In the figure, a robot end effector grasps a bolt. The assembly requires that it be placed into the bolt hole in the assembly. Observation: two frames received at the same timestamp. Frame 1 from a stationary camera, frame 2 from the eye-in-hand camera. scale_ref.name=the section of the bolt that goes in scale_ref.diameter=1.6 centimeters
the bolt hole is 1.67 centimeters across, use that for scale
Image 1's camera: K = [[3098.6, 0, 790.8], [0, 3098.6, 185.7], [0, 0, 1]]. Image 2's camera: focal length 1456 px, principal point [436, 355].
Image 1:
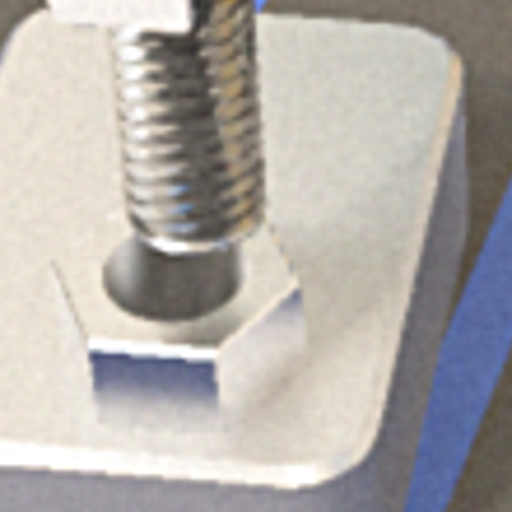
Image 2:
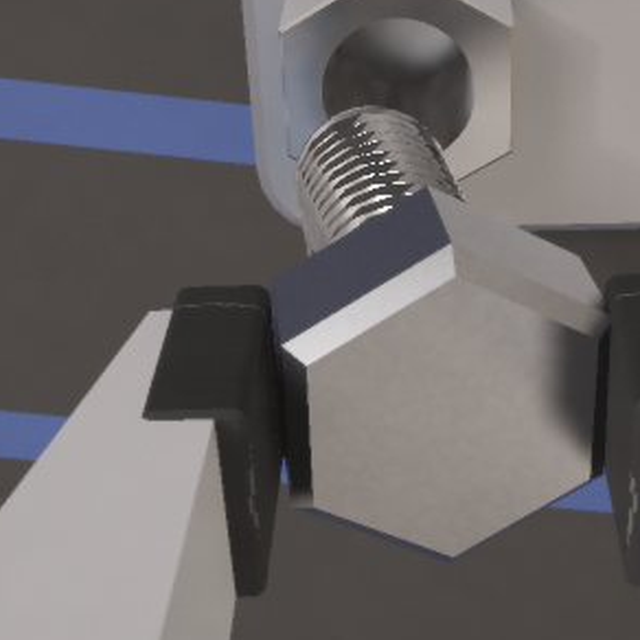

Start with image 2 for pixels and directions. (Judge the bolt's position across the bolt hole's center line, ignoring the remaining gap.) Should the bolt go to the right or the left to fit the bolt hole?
It should go to the right.

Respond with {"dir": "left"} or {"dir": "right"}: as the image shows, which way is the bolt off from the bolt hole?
{"dir": "left"}

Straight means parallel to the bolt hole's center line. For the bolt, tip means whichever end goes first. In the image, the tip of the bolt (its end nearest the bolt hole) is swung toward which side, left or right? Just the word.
left

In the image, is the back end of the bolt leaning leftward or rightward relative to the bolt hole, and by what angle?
Rightward, 9°

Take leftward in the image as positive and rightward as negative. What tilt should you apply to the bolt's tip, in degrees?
-9°

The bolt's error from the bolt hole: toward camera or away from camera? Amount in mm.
Away from camera, 5 mm.

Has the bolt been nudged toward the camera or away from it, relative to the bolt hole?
Away from it
